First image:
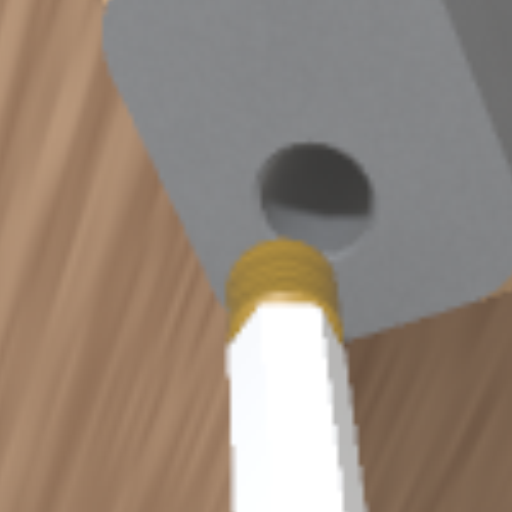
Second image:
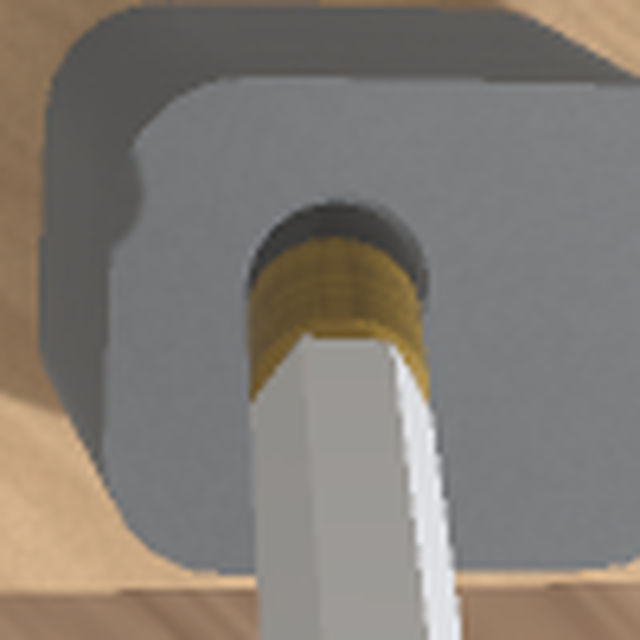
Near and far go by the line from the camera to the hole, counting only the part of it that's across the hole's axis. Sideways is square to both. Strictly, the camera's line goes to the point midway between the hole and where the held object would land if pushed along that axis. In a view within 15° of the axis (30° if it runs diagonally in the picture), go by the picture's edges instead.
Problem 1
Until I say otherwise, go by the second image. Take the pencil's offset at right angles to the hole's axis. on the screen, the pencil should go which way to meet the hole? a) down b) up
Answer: a
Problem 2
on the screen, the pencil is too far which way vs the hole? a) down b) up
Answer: b
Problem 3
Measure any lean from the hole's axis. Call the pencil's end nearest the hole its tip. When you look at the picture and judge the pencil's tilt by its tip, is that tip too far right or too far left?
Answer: The tip is too far right.
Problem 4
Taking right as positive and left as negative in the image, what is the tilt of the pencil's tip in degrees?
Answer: 9.8°
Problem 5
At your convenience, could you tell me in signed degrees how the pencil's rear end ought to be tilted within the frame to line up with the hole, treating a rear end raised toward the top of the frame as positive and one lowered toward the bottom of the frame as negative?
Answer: +13.4°
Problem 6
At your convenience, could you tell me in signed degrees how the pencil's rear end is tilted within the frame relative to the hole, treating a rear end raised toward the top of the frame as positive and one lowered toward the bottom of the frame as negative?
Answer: -13.4°
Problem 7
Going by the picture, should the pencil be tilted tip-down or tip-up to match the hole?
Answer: tip-down
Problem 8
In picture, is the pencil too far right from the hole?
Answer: No
